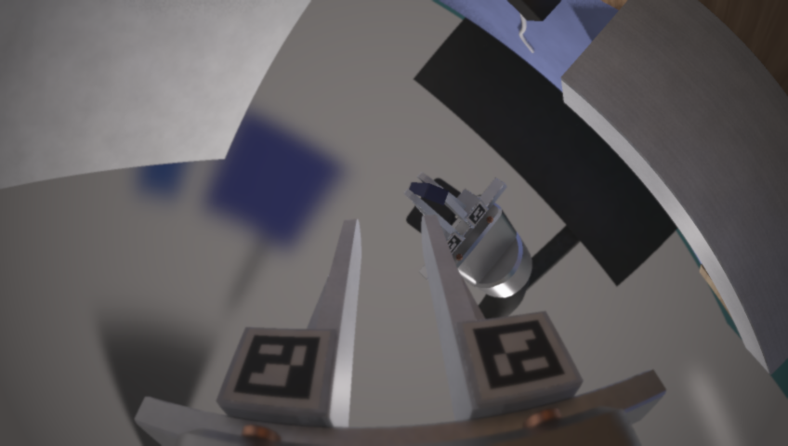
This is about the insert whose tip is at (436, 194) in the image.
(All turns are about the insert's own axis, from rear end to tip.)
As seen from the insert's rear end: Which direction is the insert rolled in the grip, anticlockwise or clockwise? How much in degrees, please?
clockwise, 19.0 degrees
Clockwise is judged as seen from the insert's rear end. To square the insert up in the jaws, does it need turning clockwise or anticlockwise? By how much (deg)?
anticlockwise, 19.0 degrees
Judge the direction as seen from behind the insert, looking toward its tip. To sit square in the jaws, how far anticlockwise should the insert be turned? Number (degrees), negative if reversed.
+19.0
